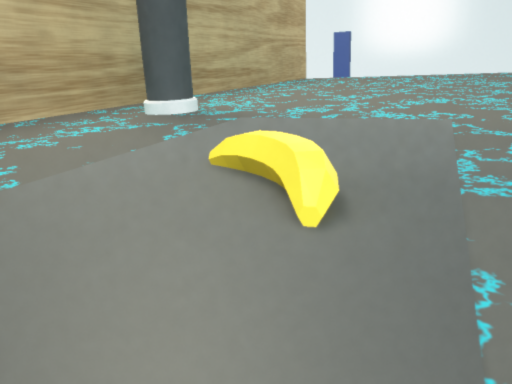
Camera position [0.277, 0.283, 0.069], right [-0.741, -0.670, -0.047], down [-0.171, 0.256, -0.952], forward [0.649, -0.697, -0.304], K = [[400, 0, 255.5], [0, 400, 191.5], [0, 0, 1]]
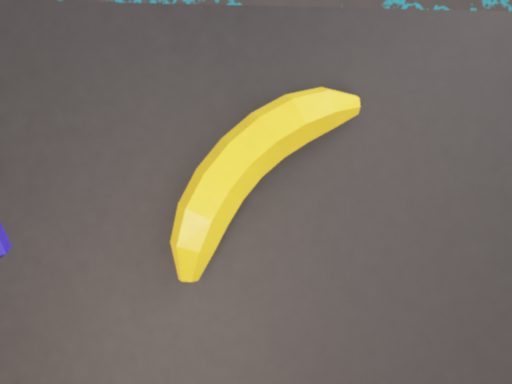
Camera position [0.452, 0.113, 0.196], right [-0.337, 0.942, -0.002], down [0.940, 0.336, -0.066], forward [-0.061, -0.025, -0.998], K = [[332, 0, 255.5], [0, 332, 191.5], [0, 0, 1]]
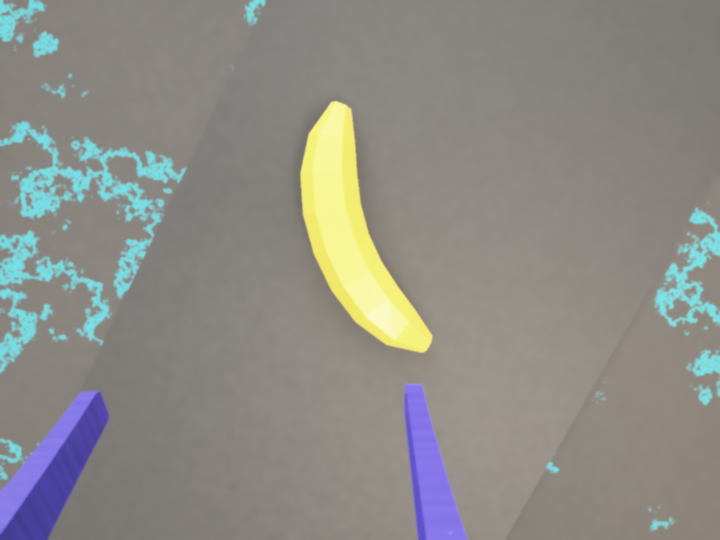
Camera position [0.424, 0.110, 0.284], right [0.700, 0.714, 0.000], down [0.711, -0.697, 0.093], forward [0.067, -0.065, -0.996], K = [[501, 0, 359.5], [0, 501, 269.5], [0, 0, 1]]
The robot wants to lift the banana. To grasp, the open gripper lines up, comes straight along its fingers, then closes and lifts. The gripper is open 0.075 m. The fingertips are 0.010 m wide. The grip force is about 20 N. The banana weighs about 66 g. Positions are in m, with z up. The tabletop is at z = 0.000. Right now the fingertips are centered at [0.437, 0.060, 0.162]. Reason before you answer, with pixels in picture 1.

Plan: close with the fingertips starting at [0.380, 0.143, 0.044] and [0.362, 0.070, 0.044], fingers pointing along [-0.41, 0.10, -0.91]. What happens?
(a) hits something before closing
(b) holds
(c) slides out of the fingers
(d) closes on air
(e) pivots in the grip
Open fingertips: [298, 124] and [408, 107]
Their height above the table: 0.044 m
Way in: clear.
Between the pads: nothing. They close 0.034 m short of it.
Answer: d
